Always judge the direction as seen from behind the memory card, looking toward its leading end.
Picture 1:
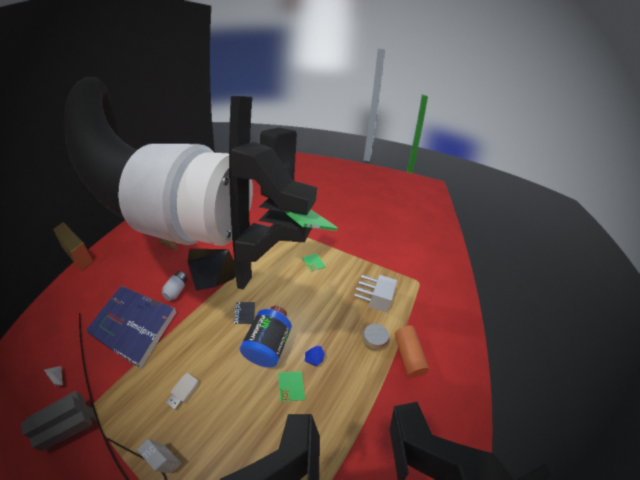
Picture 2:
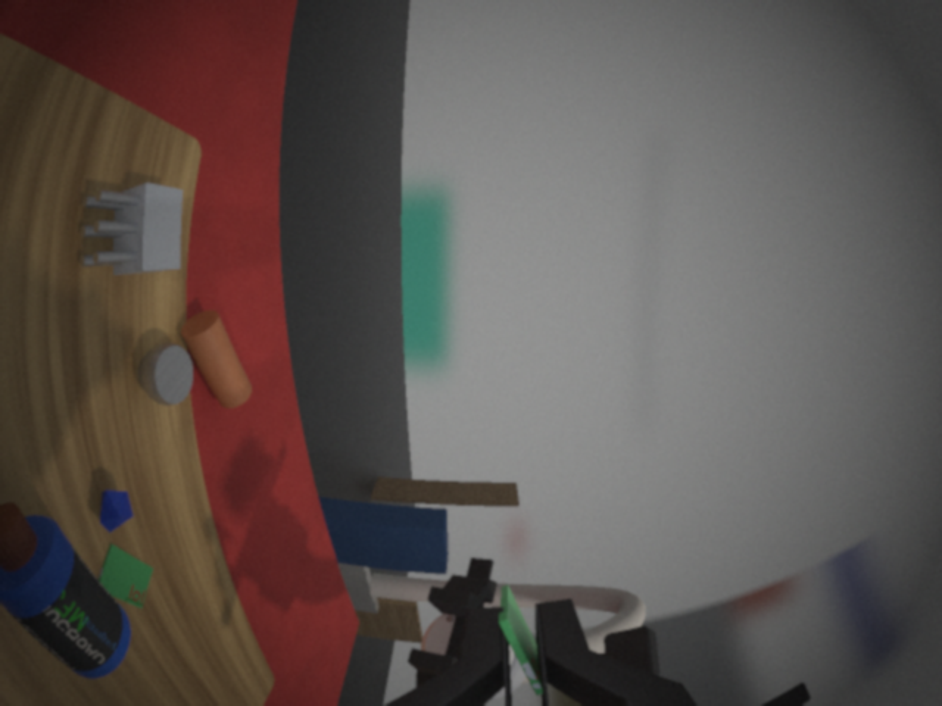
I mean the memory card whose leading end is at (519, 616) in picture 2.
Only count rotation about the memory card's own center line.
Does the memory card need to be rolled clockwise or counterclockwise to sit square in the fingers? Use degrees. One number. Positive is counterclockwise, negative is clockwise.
-18
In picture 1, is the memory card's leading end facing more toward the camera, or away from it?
Toward
